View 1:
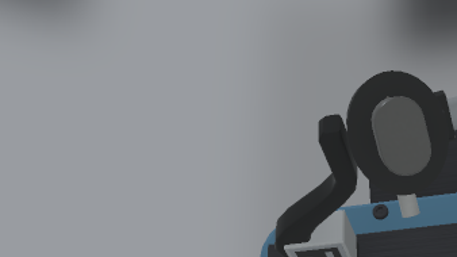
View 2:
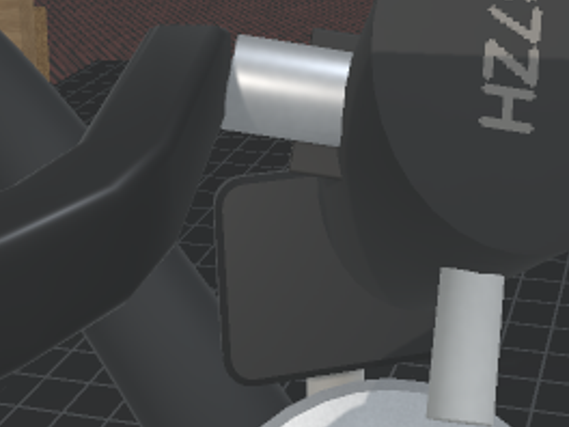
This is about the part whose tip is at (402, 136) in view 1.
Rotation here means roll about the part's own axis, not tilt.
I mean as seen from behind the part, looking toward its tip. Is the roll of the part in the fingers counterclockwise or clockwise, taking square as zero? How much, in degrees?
clockwise, 6°
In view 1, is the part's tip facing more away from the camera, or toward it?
toward
